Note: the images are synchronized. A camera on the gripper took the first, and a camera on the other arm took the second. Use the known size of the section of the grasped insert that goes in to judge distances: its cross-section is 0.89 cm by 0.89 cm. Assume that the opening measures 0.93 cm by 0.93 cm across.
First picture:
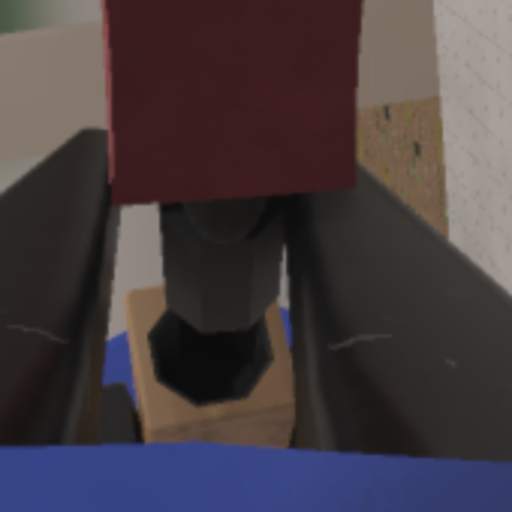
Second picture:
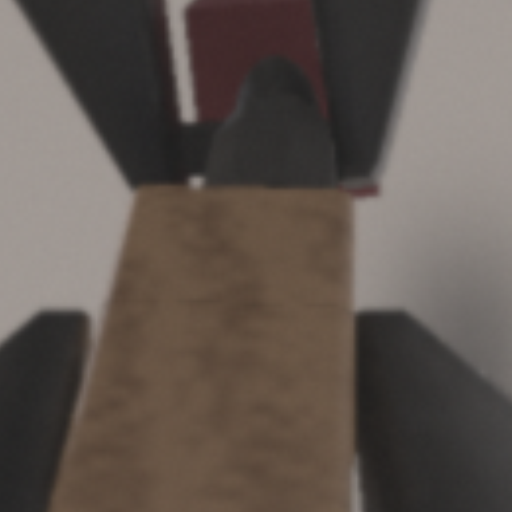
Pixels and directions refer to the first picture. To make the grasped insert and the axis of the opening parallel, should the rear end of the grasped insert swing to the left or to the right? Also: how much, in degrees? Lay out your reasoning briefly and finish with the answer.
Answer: Leading end at (220, 293)
30 mm back along its center line: (221, 69)
If it were straight, that would be at (228, 109)
The difference has a component of 8.4 px to the left
At about 16.44 px/mm, that's 8.4 / 16.44 = 0.5 mm
Its rear end leans asin(0.5 / 30) = 1° that way, so its leading end points to the right
=> right, 1 degree
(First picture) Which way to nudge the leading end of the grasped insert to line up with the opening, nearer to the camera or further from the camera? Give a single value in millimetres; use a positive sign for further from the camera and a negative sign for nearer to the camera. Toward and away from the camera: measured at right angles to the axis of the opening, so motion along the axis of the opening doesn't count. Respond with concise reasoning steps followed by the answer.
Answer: The first picture: leading end at (220, 293), opening at (210, 347)
The second picture: leading end at (265, 232), opening at (243, 284)
Let g be the gap along the axis, d the offset away from the first picture's camera, and s the offset to the right in the first picture
s ≈ 0.6 mm
In the first picture it looks 4.3 mm out along the axis: 0.33 g + 0.94 d - 0.01 s = 4.3
In the second picture it looks 3.5 mm out along the axis: 0.47 g - 0.83 d + 0.29 s = 3.5
Solving: g = 9.4 mm, d = 1.3 mm
=> -1.3
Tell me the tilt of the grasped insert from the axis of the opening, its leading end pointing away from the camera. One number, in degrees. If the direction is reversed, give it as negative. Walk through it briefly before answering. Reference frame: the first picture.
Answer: If it were straight, the grasped insert would be seen about 22° from end-on
It's seen about 27° from end-on
Its rear end leans 27 - 22 = 5° further from the camera, so its leading end points nearer to the camera
=> -5
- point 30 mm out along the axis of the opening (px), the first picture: (215, 195)
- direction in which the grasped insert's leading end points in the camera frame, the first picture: [0.04, 0.58, 0.81]
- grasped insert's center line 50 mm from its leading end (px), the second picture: (292, 37)
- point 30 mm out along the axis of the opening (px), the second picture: (266, 96)
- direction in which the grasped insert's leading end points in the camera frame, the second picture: [-0.11, 0.38, -0.92]
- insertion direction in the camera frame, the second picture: [-0.10, 0.47, -0.88]
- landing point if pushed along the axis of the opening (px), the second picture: (257, 300)
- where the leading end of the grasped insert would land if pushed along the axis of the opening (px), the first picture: (218, 333)
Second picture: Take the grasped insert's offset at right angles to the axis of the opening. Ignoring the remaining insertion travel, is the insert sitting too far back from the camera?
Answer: Yes.
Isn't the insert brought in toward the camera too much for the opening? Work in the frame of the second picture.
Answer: No
